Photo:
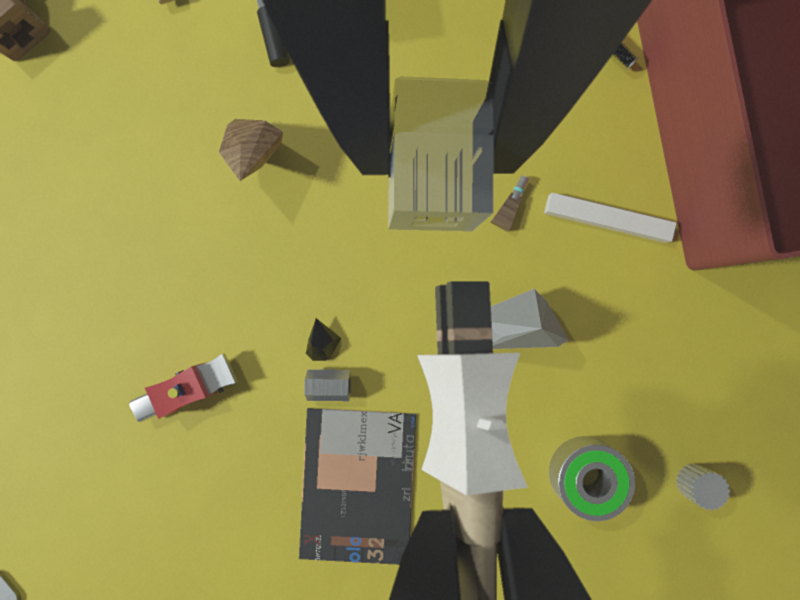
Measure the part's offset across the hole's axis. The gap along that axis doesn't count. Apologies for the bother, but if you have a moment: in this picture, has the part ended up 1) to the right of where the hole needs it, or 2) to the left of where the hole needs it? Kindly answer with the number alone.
1
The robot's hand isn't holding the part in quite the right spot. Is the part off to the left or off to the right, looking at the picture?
It's off to the right.
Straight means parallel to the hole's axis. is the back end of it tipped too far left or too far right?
right
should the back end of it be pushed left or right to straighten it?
left
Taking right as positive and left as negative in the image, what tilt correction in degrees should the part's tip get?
3°
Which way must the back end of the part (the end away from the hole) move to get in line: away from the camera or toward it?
Away from the camera
